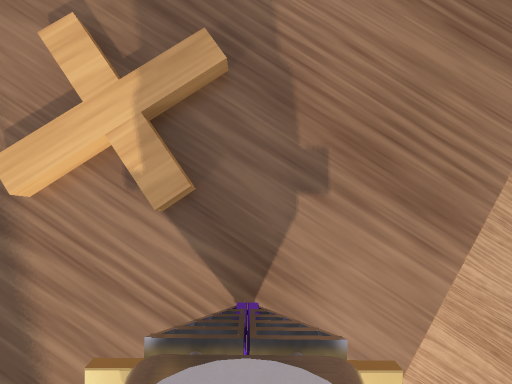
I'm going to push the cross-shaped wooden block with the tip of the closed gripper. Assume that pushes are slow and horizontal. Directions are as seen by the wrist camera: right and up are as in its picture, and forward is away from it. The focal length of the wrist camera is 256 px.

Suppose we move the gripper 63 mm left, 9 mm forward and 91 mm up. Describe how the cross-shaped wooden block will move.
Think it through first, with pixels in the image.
The push goes from [247, 315] to [136, 147].
In the image, it goes mostly up.
The center of mass is at [117, 111].
The push's line passes through the center of mass.
Pushing up, through the center of mass, slides it with almost no turn.
Answer: It slides along with almost no turn.

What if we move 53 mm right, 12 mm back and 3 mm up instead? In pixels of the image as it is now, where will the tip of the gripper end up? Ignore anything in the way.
[355, 321]
